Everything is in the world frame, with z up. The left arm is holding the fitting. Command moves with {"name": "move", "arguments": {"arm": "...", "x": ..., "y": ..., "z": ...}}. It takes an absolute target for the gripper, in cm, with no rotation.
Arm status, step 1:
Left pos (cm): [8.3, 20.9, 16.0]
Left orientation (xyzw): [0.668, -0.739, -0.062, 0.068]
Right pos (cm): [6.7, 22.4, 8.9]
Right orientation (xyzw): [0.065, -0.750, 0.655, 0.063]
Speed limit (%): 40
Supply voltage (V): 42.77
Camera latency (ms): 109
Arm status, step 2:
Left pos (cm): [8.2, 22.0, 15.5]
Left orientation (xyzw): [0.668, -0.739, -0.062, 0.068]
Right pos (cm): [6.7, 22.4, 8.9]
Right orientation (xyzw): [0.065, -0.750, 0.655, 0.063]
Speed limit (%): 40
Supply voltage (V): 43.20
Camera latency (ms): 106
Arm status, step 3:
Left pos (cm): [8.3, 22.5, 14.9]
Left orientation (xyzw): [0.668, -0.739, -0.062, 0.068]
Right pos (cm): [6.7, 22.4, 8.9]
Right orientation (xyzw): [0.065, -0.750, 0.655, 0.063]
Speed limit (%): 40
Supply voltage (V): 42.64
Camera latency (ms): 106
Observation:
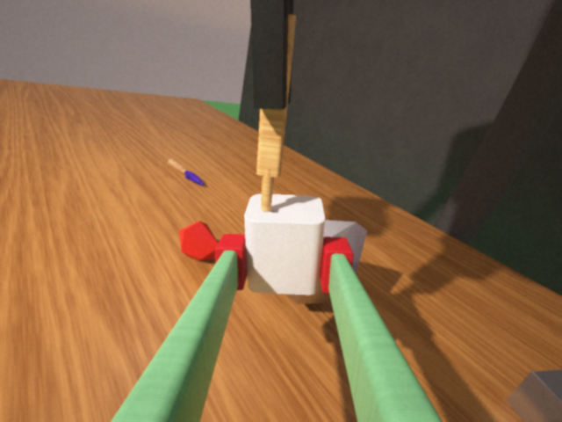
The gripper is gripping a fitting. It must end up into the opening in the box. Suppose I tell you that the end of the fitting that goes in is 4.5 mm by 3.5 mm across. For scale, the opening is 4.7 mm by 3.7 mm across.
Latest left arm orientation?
[0.668, -0.739, -0.062, 0.068]
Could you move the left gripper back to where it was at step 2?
{"name": "move", "arguments": {"arm": "left", "x": 8.2, "y": 22.0, "z": 15.5}}
